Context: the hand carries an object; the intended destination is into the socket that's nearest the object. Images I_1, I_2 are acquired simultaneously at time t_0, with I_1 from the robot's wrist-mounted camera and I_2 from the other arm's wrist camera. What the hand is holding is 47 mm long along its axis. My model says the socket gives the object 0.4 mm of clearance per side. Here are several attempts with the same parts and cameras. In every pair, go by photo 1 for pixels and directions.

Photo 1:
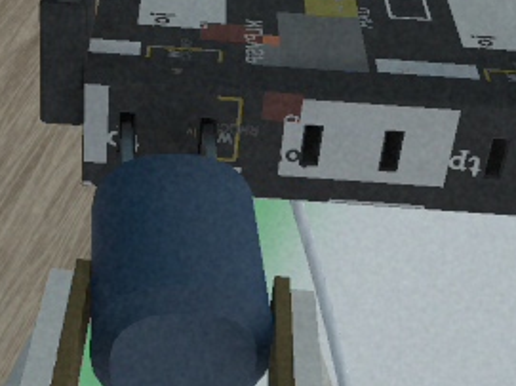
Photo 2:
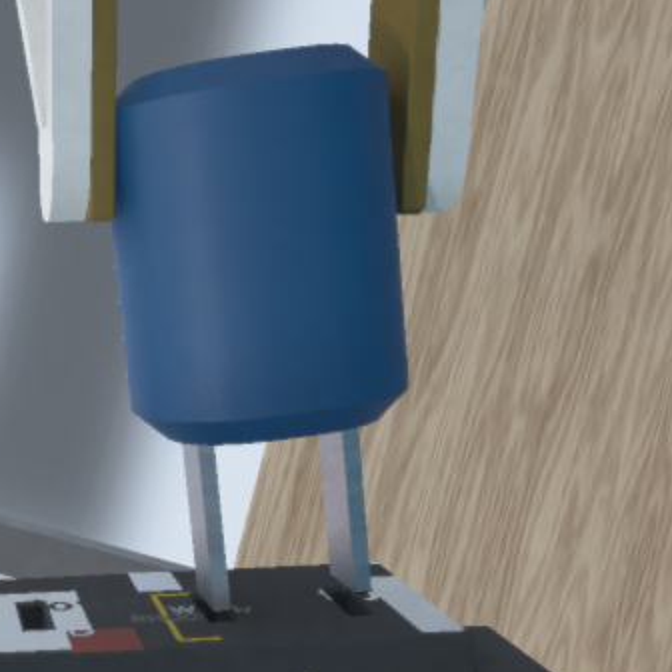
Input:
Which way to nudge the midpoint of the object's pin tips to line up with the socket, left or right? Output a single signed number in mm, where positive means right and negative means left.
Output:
0.0
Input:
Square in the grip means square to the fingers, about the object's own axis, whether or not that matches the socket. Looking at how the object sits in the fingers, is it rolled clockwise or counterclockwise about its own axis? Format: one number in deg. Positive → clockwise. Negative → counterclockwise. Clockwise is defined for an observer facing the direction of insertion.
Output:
0
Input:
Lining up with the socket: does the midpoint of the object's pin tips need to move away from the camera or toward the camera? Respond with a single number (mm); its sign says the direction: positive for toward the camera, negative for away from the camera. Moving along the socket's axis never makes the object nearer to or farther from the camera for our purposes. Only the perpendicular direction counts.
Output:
-0.1
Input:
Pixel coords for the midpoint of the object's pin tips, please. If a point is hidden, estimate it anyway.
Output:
(166, 138)
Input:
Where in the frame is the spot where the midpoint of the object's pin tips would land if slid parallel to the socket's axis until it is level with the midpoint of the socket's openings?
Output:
(166, 134)

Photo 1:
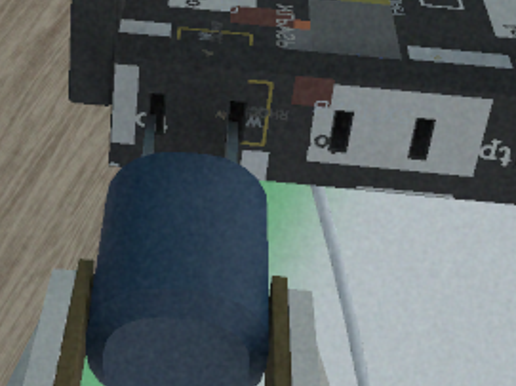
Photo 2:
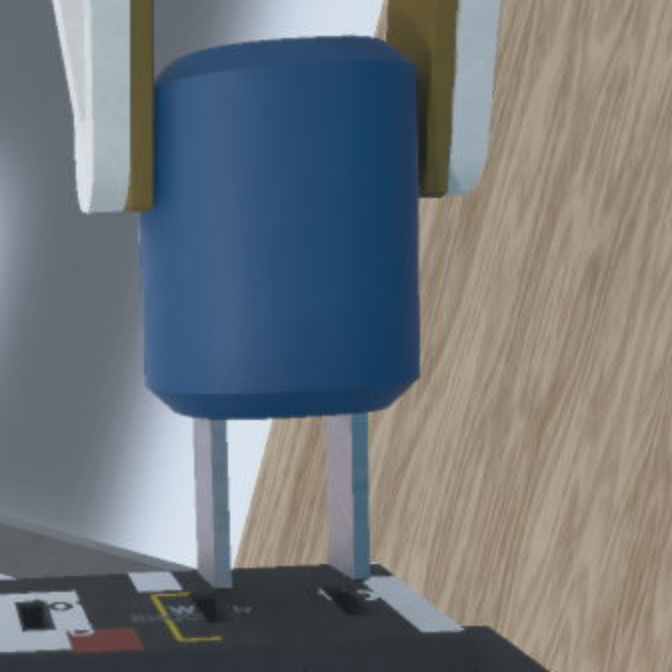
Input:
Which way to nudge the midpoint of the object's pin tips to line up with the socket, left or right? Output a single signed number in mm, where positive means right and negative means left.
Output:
0.5
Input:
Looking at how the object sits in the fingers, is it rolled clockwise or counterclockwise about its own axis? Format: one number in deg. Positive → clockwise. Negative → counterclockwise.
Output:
0
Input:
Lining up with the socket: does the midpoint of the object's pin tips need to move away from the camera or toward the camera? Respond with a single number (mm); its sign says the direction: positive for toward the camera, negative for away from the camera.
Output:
1.6
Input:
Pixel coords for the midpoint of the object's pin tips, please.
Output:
(191, 132)
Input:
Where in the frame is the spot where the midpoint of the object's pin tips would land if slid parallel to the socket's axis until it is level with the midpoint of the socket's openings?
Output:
(191, 126)
